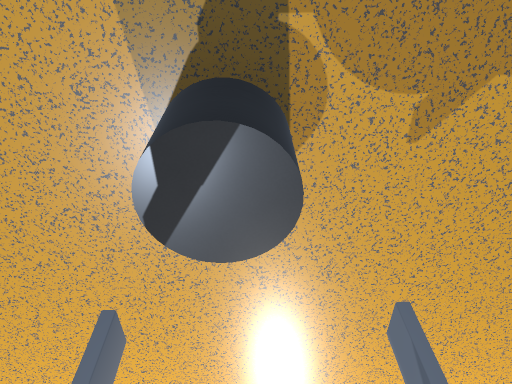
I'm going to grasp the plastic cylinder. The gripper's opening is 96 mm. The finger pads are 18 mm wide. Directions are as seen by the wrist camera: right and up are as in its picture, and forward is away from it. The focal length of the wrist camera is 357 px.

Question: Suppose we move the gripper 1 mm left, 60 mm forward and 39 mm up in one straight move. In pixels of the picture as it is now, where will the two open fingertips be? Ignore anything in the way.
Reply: (161, 208) and (344, 203)

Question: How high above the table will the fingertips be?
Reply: 14 mm

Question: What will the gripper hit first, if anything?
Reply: Nothing

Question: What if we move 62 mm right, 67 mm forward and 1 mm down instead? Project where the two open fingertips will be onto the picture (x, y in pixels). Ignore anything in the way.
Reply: (282, 281) and (458, 276)

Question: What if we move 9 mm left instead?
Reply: (96, 326) and (365, 318)

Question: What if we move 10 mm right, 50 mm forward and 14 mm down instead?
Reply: (179, 316) and (372, 311)

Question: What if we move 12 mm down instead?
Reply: (121, 361) and (390, 353)

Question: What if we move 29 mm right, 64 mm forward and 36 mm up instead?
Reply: (220, 213) and (398, 209)

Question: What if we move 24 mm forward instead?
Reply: (142, 305) and (369, 298)
